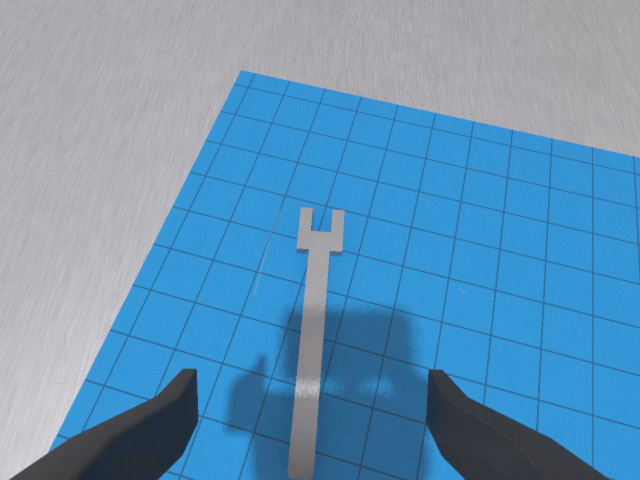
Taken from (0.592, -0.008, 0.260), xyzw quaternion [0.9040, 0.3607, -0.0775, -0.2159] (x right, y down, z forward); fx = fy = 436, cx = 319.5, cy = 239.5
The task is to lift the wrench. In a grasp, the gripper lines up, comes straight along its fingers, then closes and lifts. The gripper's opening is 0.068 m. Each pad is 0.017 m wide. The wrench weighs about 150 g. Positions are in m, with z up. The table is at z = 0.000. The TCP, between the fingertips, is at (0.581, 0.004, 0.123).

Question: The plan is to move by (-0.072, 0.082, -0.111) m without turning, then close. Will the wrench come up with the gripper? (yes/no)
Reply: no

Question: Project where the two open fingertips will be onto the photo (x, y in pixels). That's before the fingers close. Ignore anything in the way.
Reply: (266, 236) and (373, 237)

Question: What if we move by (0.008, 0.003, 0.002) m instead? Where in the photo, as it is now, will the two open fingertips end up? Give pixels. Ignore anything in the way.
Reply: (222, 407) and (458, 407)

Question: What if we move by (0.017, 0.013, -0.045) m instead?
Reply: (281, 416) and (456, 417)

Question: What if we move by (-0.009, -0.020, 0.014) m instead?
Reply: (100, 423) and (363, 423)
